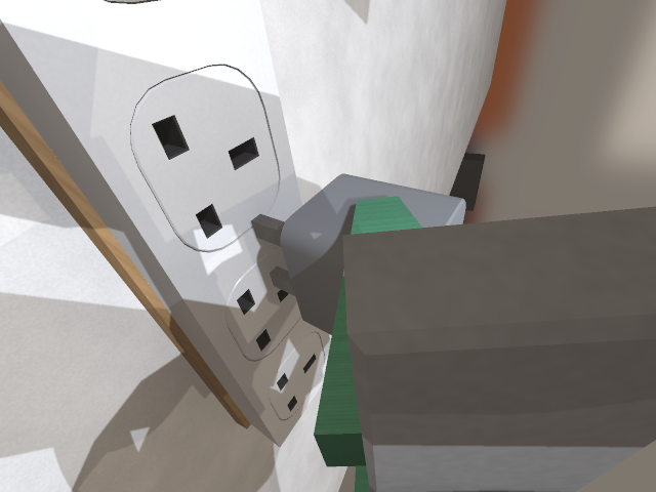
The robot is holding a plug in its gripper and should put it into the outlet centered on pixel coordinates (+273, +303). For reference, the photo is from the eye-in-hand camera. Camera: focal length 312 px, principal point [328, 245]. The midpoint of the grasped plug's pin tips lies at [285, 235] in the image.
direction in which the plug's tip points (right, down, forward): [-0.82, -0.29, 0.50]

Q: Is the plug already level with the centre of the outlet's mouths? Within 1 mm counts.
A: yes
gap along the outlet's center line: 0.2 mm
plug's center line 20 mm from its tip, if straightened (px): [333, 253]
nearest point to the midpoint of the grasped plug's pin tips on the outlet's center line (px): [274, 303]
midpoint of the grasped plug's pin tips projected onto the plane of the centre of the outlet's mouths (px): [284, 235]

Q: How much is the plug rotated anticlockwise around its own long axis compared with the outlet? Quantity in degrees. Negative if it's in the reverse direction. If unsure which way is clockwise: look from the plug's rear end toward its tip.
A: 0

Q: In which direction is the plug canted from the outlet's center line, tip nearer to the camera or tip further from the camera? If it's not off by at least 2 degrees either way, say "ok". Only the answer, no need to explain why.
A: ok

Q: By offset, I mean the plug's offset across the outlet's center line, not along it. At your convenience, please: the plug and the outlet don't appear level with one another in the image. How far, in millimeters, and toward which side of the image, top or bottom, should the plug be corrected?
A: Toward the bottom, 23.4 mm

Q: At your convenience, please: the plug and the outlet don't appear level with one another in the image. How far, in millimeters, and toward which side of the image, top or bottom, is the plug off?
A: Toward the top, 23.4 mm

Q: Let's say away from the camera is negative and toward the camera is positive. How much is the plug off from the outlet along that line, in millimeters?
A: +11.0 mm

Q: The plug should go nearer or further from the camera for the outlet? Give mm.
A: Further, 11.0 mm.
